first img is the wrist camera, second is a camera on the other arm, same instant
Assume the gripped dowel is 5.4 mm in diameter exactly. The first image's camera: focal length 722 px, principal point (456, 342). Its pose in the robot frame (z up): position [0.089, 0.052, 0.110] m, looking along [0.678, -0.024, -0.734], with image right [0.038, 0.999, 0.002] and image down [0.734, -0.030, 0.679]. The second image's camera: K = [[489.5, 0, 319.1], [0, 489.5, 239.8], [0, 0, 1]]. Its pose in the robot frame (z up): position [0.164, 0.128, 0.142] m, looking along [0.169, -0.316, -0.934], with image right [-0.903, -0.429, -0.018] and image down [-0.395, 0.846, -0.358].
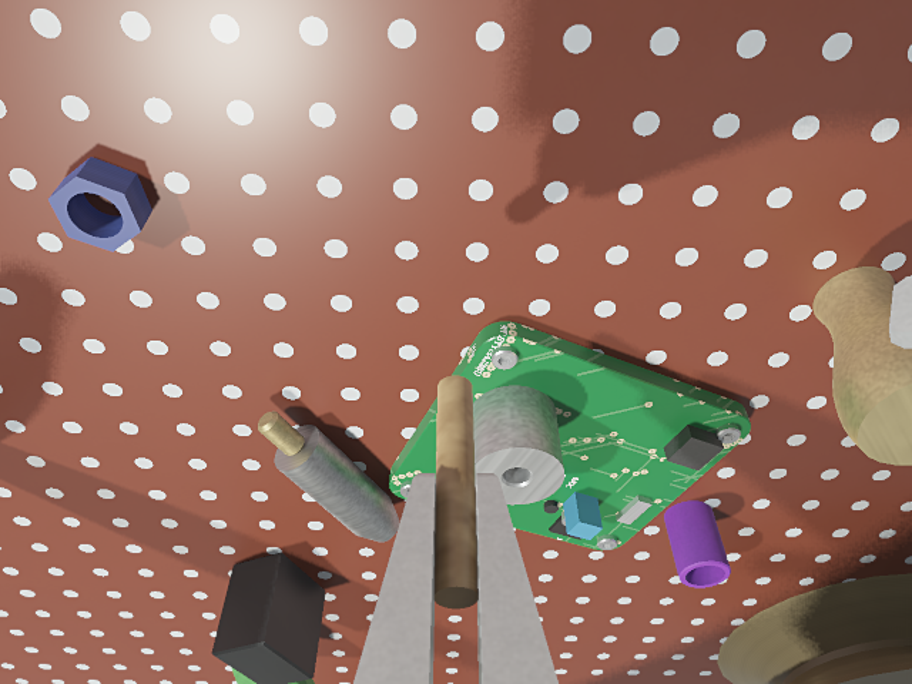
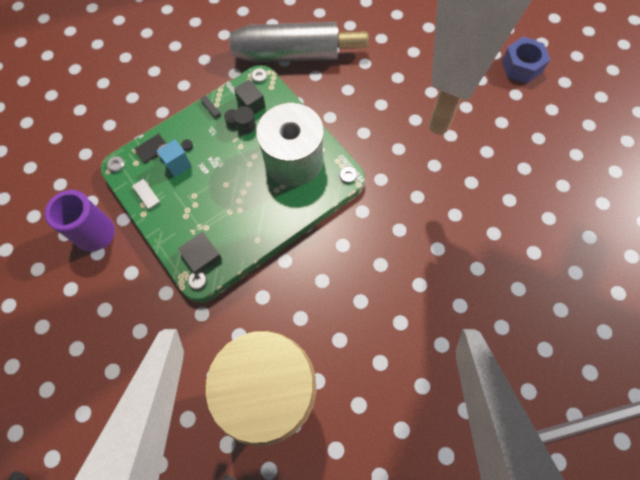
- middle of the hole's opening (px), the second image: (290, 130)
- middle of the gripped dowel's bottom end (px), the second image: (439, 125)
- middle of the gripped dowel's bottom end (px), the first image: (455, 387)
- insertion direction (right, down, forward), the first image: [0.00, -0.68, 0.73]
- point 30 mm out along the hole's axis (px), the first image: (528, 620)
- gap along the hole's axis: 11.7 mm
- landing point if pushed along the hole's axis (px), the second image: (430, 149)
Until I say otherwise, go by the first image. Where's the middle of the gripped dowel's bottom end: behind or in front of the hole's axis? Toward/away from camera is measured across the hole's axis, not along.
in front
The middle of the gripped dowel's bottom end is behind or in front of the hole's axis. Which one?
in front
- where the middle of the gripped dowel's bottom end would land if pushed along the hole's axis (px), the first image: (455, 336)
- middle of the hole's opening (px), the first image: (517, 477)
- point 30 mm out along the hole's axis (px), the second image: (280, 57)
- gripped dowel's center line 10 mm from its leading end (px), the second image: (447, 102)
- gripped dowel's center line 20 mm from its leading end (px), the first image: (455, 496)
